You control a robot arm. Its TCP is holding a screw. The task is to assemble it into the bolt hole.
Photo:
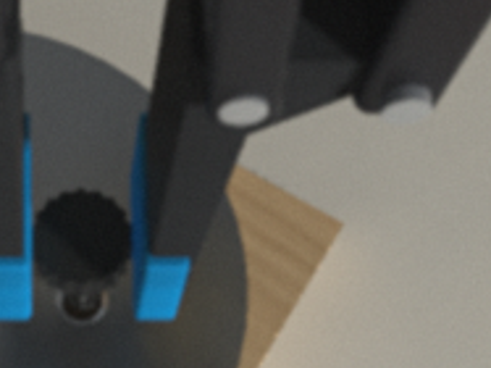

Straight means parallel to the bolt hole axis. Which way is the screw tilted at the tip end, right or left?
Right
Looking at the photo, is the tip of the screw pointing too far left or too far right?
It's pointing too far right.
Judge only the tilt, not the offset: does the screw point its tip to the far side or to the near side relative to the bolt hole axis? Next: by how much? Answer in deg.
far side, 0.4°
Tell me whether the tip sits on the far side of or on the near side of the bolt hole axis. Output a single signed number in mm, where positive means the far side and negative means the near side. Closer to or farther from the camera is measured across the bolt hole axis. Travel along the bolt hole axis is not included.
-0.3
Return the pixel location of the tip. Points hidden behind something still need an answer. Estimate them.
(83, 292)
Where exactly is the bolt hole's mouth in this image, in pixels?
(82, 299)
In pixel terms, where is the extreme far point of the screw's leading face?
(85, 274)
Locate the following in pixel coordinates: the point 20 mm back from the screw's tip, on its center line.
(81, 243)
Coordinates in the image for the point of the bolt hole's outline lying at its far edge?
(83, 280)
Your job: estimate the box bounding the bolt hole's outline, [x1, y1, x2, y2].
[61, 280, 102, 319]
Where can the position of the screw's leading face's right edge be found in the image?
(102, 293)
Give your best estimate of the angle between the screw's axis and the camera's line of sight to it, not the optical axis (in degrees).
19.9°
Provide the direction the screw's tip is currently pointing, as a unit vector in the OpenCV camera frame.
[0.05, 0.30, 0.95]
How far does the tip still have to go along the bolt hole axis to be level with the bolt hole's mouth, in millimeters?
4.3 mm
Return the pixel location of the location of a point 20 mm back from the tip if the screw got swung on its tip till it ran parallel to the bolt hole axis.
(88, 243)
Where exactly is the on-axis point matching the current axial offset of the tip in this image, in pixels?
(82, 290)
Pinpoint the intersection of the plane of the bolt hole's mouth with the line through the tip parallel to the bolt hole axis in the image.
(82, 301)
